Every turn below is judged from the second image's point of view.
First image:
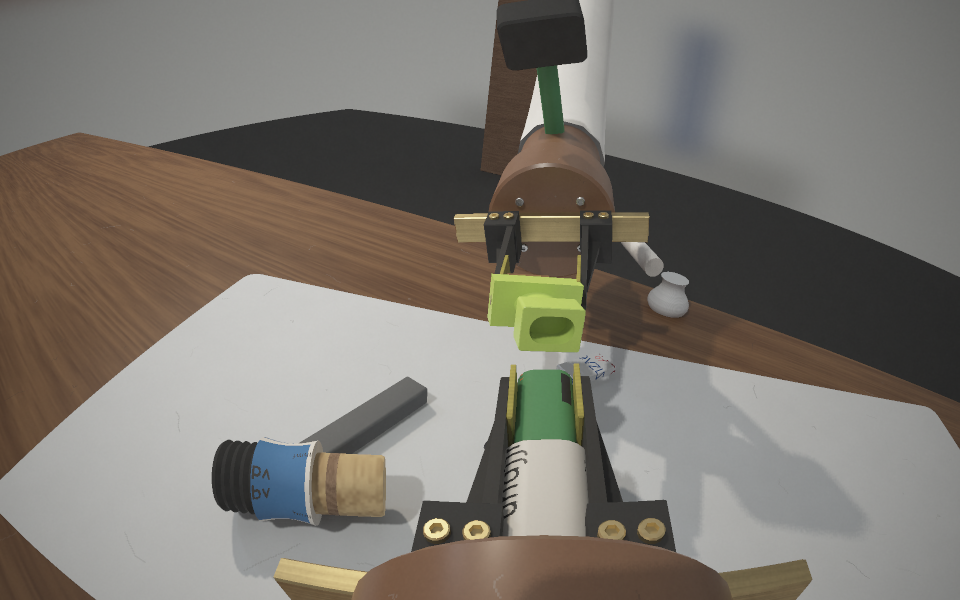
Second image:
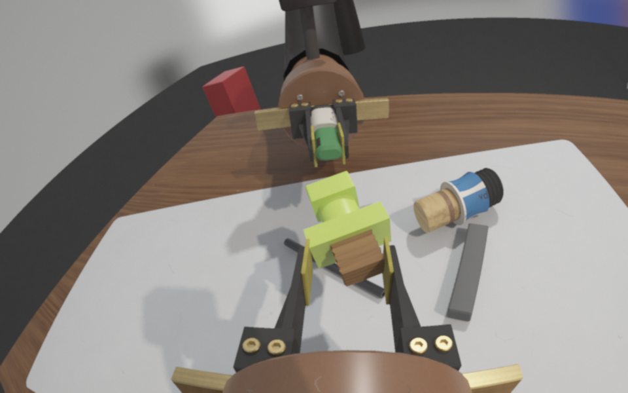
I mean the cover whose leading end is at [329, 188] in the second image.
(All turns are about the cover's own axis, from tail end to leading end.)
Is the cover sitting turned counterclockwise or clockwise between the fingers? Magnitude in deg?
Counterclockwise, 8°
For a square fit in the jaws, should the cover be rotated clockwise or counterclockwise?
Clockwise
